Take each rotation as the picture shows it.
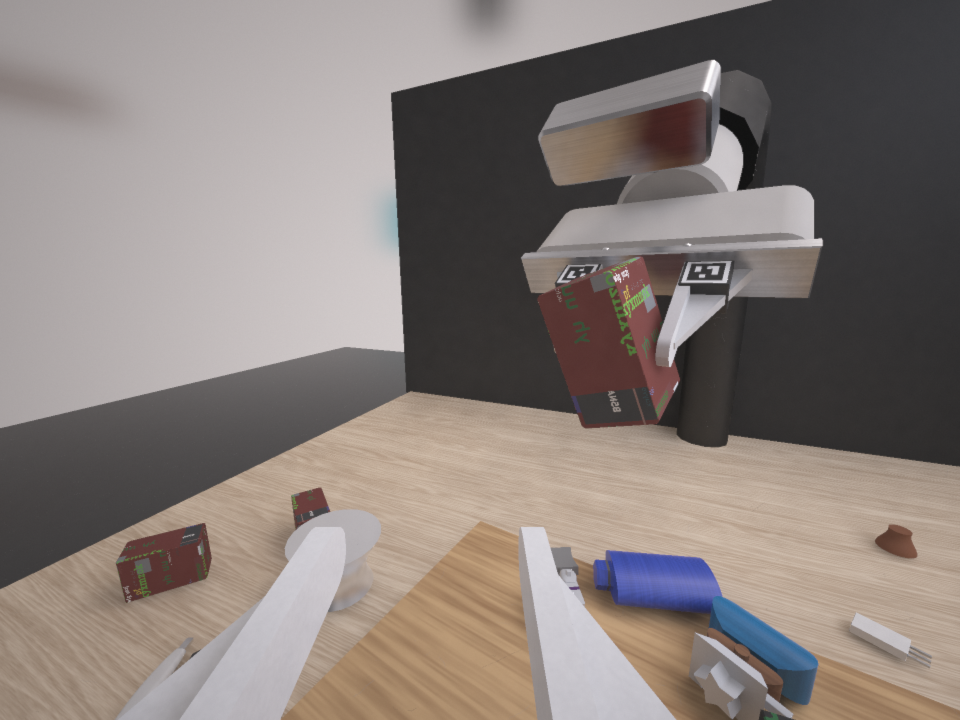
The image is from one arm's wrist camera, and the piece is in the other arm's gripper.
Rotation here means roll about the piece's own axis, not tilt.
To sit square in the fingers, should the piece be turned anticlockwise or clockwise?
clockwise
